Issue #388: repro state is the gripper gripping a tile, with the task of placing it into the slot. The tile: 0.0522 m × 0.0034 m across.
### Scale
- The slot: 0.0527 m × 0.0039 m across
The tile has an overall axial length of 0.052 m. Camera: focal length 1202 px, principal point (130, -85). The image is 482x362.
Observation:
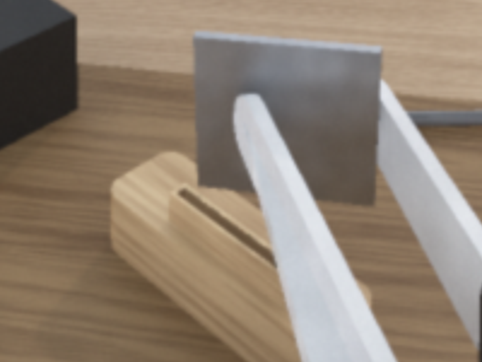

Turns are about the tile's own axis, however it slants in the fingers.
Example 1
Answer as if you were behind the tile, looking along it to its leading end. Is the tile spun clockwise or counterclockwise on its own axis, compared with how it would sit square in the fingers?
clockwise

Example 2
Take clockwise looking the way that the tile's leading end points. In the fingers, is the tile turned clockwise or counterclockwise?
clockwise
